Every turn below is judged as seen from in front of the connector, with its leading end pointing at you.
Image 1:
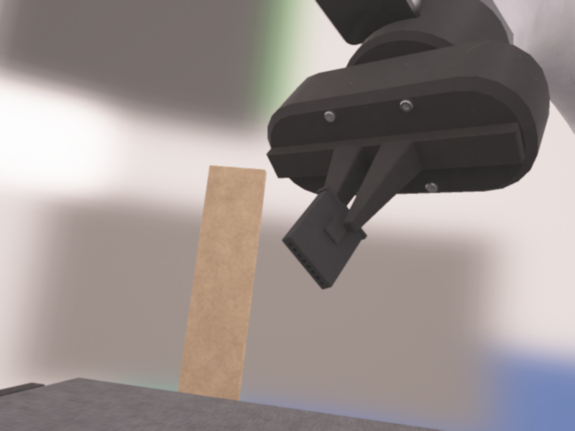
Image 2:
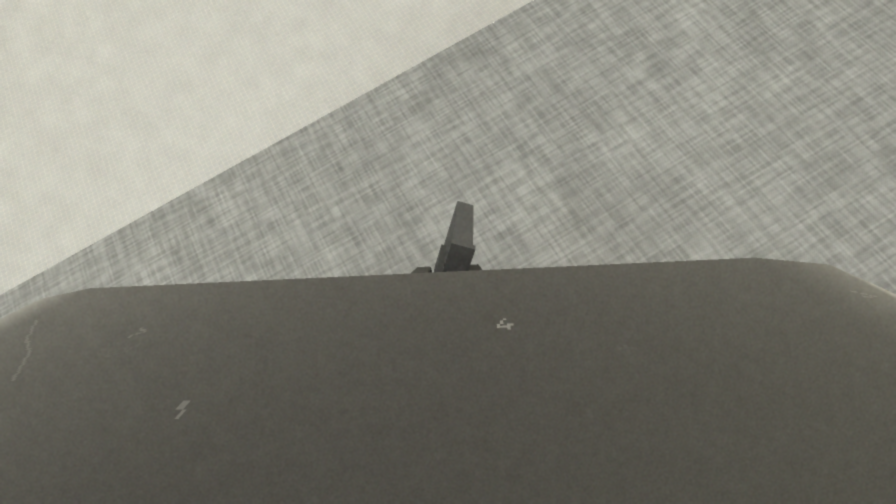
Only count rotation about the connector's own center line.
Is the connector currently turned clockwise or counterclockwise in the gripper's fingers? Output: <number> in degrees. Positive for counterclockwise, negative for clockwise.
21
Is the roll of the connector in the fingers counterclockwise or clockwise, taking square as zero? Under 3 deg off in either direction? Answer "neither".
Counterclockwise
